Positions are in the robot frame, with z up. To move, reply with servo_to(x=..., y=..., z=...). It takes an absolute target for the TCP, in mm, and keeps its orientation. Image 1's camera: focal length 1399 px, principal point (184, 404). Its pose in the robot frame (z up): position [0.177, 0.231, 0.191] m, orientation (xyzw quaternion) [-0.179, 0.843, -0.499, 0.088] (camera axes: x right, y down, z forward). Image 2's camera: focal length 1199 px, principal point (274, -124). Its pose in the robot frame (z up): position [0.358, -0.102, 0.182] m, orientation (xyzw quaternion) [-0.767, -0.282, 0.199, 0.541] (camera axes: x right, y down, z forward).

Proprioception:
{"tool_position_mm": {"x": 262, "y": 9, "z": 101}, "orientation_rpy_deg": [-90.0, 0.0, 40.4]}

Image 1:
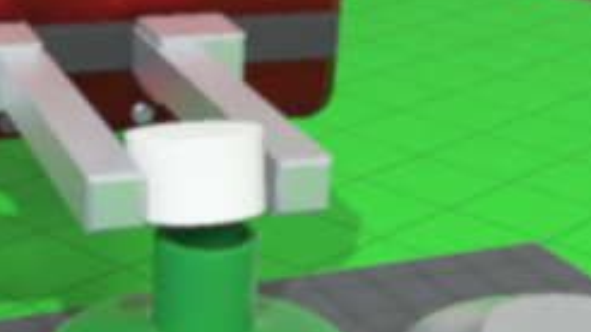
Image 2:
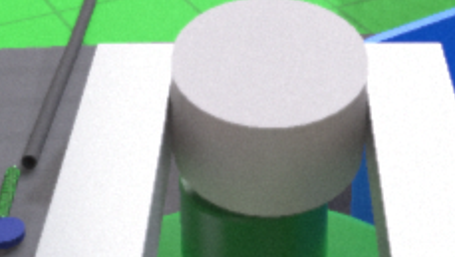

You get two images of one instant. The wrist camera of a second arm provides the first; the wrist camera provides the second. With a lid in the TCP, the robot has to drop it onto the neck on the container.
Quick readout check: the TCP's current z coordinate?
101
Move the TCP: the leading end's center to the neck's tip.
servo_to(x=261, y=8, z=97)
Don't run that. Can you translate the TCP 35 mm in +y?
servo_to(x=262, y=44, z=101)
